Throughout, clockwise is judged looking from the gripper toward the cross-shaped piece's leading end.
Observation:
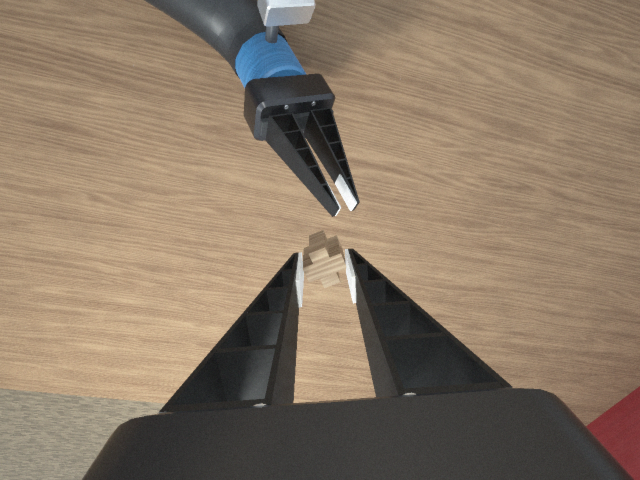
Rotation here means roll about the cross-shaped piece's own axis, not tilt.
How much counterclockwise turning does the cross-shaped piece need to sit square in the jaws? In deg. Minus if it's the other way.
-18.1

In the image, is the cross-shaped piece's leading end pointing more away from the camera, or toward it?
Away
